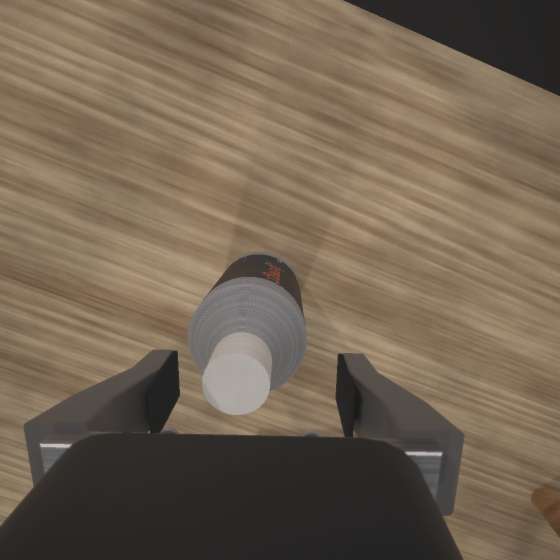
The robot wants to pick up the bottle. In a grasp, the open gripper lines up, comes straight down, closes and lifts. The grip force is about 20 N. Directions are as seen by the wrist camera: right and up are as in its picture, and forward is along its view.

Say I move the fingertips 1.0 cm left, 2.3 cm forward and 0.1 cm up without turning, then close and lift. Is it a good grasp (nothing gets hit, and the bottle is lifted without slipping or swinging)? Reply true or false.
true
